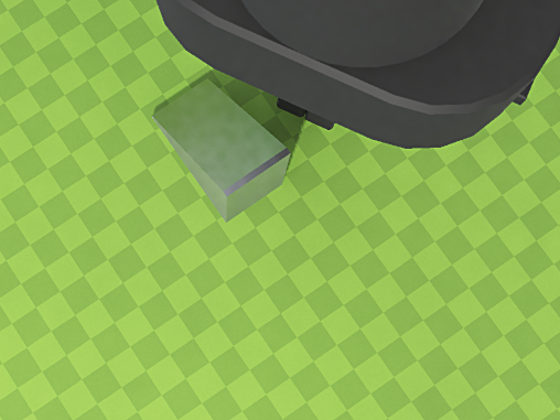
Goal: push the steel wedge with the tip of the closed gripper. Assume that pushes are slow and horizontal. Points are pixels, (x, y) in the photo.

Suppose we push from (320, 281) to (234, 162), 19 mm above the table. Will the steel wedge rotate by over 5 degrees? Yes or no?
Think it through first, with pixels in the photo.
In the photo, it goes mostly up.
The center of mass is at (227, 155).
The push's line passes through the center of mass.
Pushing up, through the center of mass, slides it with almost no turn.
Answer: No
